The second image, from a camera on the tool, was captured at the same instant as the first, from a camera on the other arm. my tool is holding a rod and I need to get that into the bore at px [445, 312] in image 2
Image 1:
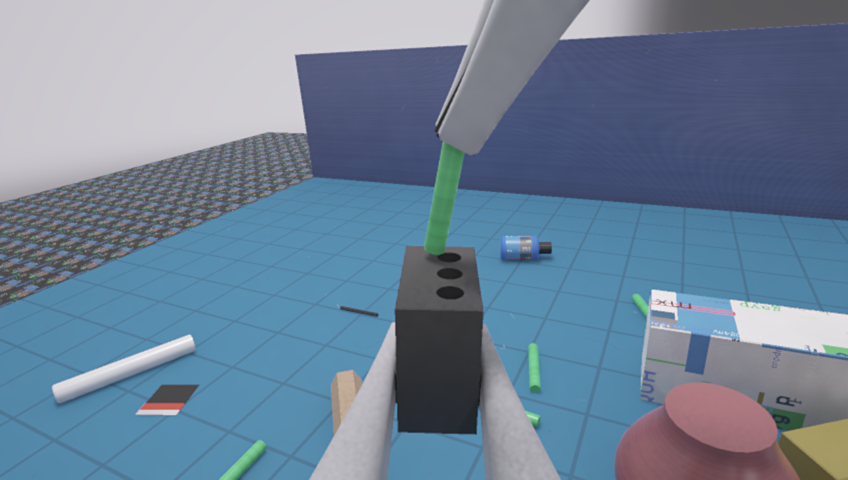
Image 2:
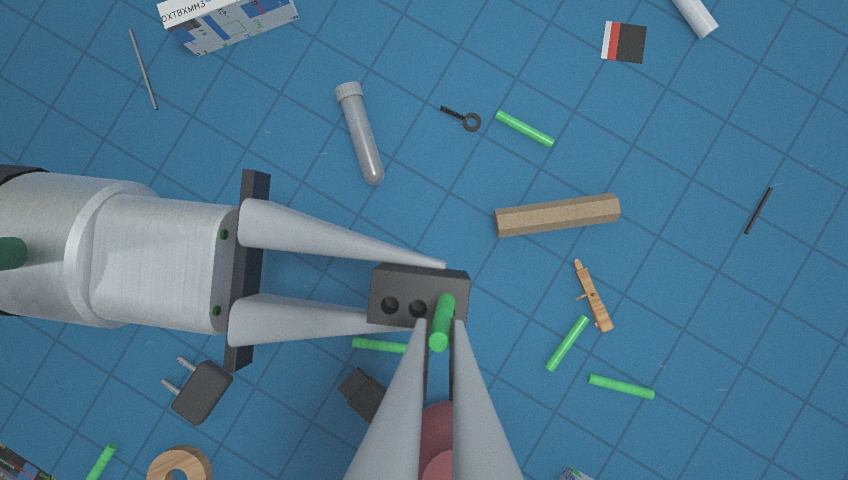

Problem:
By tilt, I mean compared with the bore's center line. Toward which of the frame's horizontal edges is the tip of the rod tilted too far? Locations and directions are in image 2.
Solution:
Toward the top edge
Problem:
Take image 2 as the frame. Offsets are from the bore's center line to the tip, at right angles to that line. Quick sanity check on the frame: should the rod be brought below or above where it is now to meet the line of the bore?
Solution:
Below
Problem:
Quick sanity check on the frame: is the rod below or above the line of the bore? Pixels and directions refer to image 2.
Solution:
Above
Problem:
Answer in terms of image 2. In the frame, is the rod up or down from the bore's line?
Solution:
It's up from the line in the frame.
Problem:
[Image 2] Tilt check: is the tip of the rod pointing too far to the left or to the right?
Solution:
right
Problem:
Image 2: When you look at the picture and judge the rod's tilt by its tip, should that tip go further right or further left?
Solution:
The tip should go further left.
